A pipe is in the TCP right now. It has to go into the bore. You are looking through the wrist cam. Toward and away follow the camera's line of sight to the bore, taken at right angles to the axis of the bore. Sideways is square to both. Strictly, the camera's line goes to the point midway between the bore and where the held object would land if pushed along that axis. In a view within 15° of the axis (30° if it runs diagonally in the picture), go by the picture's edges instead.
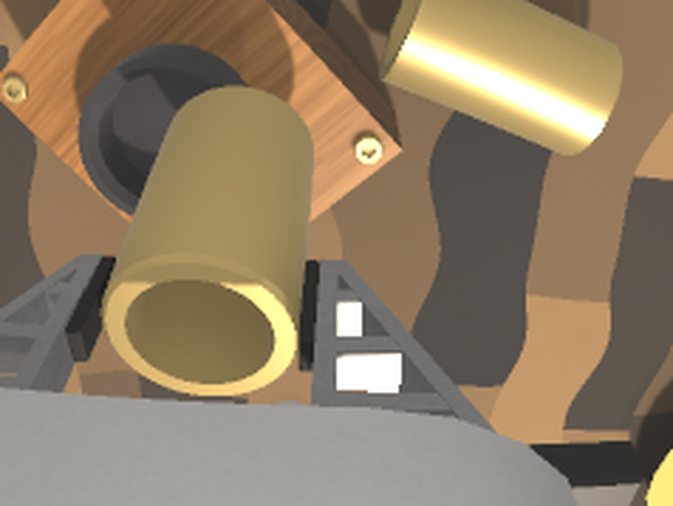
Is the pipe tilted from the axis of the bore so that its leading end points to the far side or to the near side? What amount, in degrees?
8° to the near side

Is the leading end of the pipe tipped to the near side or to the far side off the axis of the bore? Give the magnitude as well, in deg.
8° to the near side

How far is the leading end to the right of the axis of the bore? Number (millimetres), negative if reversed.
15.1

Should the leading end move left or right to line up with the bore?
Left

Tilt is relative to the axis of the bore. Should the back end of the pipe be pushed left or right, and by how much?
Left, 5°
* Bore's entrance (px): (163, 145)
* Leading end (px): (239, 153)
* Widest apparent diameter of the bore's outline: 142 px
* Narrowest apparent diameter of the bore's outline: 129 px
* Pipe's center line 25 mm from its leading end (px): (221, 229)
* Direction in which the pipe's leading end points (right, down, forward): [-0.01, -0.64, 0.77]
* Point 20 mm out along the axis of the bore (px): (138, 185)
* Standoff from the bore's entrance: 5.4 mm
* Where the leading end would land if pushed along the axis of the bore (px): (242, 143)
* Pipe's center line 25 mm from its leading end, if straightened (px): (218, 209)
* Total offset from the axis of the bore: 17.4 mm
